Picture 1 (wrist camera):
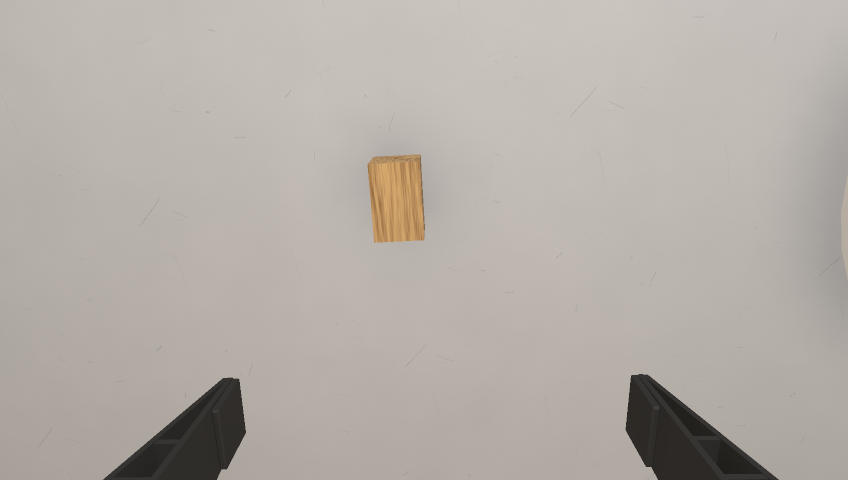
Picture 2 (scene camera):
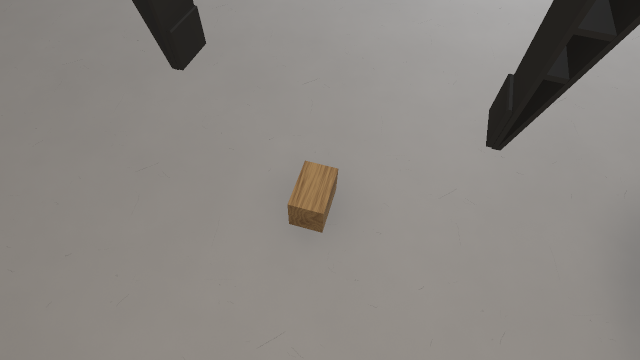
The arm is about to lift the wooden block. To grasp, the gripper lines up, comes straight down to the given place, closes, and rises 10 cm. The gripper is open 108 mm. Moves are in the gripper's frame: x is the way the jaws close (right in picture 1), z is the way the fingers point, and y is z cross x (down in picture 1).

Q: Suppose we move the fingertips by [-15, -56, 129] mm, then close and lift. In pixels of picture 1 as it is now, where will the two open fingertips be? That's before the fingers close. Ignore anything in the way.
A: [288, 150] and [513, 147]

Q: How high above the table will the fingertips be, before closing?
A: 9 mm

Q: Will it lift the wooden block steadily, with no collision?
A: Yes

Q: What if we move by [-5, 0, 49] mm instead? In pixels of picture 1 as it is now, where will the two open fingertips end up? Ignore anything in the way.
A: [274, 329] and [568, 326]

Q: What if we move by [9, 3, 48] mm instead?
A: [310, 336] and [604, 333]
